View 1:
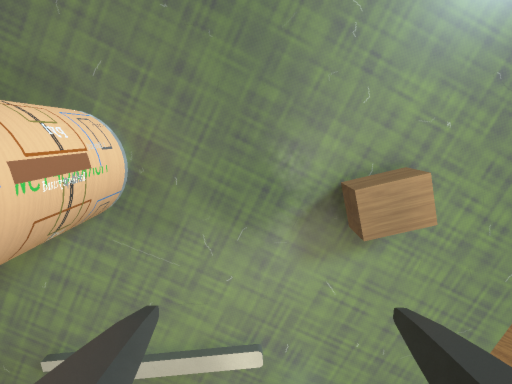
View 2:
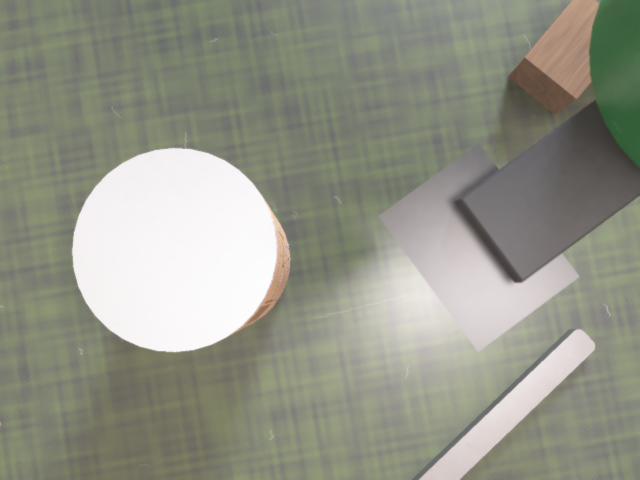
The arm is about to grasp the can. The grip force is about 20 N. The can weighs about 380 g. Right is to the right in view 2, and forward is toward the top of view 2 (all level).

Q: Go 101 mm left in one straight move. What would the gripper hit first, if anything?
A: The can
